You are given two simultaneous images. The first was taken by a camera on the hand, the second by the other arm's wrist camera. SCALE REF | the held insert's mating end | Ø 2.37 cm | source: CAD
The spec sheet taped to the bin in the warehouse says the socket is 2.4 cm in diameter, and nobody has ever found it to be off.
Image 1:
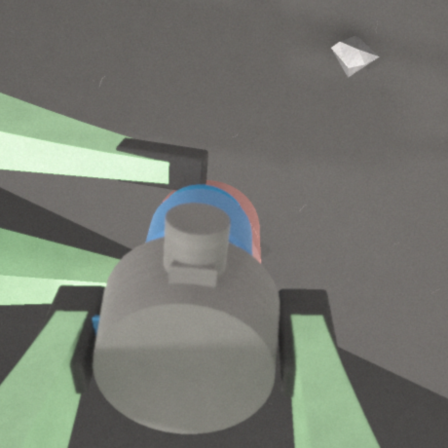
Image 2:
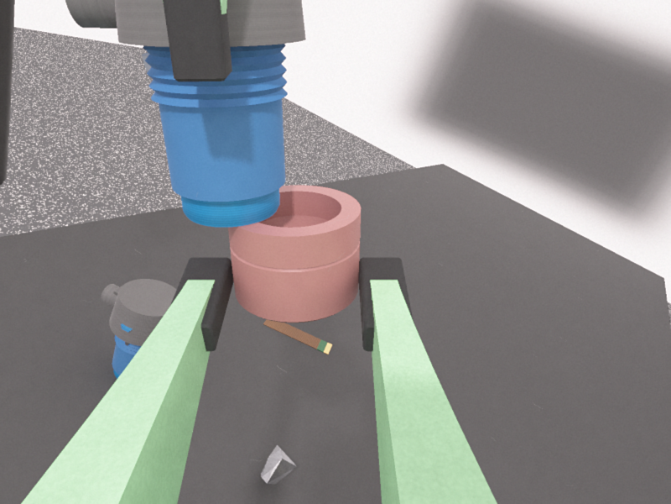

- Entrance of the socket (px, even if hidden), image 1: [203, 267]
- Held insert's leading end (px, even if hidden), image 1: [202, 221]
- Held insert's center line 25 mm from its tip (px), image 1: [196, 273]
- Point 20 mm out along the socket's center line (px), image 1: [199, 310]
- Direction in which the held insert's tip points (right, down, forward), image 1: [0.00, -0.60, 0.80]
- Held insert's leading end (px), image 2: [232, 208]
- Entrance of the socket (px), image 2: [294, 207]
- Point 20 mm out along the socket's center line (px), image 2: [291, 128]
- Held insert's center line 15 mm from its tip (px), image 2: [226, 149]
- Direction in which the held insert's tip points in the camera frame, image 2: [0.00, 0.89, 0.46]
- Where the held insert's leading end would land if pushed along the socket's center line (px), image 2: [232, 209]
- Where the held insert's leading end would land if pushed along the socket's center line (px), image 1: [202, 221]

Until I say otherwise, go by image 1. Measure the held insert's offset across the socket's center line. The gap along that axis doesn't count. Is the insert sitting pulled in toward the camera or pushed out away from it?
Pulled in toward the camera, 15 mm.

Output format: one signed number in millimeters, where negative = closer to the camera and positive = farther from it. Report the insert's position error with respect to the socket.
-15

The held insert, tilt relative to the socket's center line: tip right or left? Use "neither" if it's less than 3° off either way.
neither

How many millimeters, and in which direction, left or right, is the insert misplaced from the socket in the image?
2 mm, left

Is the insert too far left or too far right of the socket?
left
